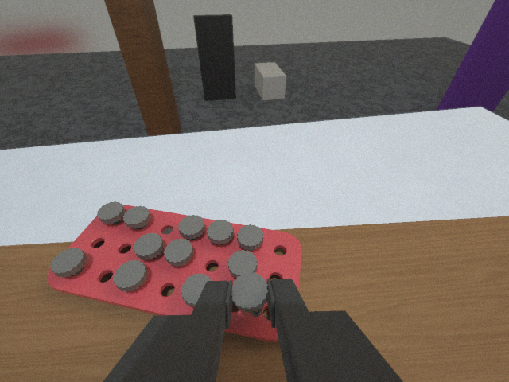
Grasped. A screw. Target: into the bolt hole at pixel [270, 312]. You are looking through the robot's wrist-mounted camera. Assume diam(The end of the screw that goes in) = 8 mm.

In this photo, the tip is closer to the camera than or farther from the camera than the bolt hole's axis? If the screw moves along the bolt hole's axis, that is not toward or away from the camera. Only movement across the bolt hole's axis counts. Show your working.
Tip at (256, 309), bolt hole at (270, 312)
Gap along the axis ≈ 7.7 mm
Pushed straight in, it lands at (256, 315)
Its miss has a component of 4.5 px closer to the camera
Scale that way ≈ 1.73 px/mm
Offset = 4.5 / 1.73 = 2.6 mm
So: closer

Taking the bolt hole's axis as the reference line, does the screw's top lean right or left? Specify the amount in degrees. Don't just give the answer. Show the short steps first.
Tip at (256, 309)
20 mm back along its center line: (251, 295)
If it were straight, that would be at (256, 294)
The difference has a component of 5.6 px left
At about 1.91 px/mm, that's 5.6 / 1.91 = 2.9 mm
Its top leans asin(2.9 / 20) = 8° that way, so its tip points right
So: left, 8 degrees

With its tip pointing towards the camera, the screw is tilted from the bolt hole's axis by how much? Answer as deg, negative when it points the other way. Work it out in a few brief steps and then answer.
Tip at (256, 309)
20 mm back along its center line: (251, 295)
If it were straight, that would be at (256, 294)
The difference has a component of 0.9 px closer to the camera
At about 1.89 px/mm, that's 0.9 / 1.89 = 0.5 mm
Its top leans asin(0.5 / 20) = 1° that way, so its tip points farther from the camera
So: -1

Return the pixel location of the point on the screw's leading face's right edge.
(262, 310)

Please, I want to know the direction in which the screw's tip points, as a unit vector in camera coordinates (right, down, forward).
[0.14, 0.72, 0.68]

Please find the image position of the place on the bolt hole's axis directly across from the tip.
(271, 306)
